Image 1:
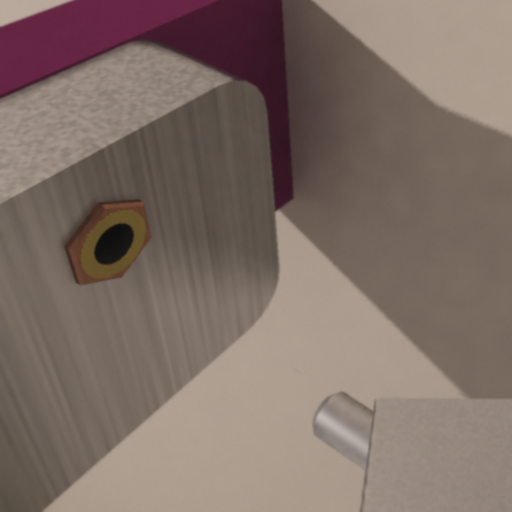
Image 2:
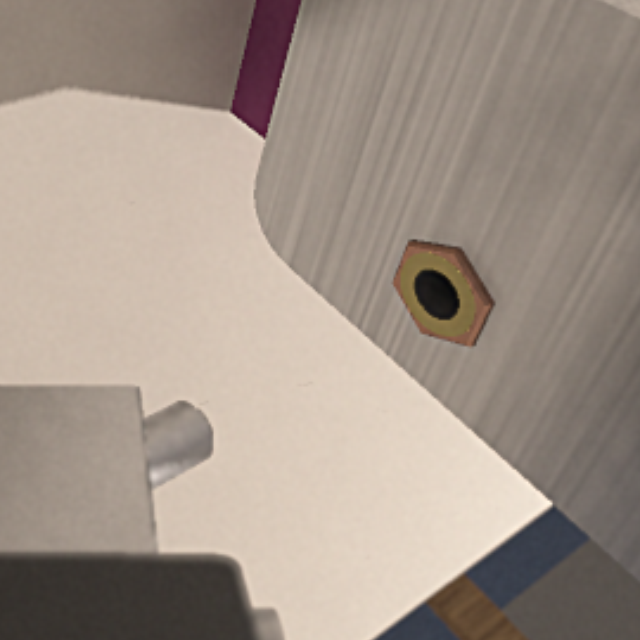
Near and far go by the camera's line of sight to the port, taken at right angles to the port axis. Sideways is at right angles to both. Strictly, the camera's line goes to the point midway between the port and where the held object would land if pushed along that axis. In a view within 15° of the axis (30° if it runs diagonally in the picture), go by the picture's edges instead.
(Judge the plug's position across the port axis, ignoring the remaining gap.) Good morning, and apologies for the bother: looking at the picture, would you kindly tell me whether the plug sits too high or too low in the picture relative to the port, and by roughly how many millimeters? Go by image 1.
Too low, by 3.3 mm
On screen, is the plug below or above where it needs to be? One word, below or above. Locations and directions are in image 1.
below
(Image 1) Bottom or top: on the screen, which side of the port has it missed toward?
bottom
